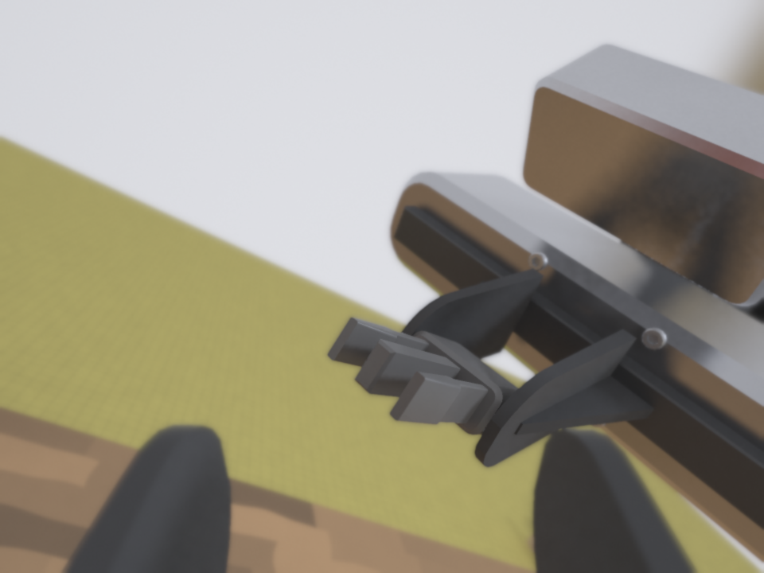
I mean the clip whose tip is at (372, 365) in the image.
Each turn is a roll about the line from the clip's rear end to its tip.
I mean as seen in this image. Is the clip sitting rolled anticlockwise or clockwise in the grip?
anticlockwise
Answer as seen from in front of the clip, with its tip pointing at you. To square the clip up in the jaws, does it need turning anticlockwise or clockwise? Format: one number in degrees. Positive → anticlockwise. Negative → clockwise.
-4
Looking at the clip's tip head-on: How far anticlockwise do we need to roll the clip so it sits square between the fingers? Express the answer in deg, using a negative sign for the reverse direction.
-4
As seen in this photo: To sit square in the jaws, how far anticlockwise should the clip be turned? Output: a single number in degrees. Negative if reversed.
-4
